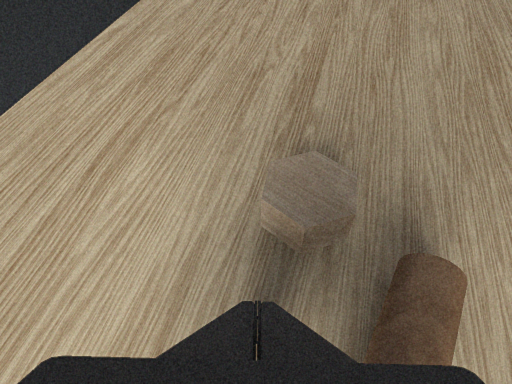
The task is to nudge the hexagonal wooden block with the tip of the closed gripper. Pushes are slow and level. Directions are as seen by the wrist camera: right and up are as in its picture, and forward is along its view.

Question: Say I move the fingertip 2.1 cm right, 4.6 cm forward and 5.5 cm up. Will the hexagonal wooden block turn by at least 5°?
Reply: Yes.

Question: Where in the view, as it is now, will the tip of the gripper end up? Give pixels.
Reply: (291, 200)

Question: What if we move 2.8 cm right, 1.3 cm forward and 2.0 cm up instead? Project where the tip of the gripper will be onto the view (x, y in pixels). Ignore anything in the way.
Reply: (311, 268)

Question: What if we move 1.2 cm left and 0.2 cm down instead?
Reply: (232, 321)
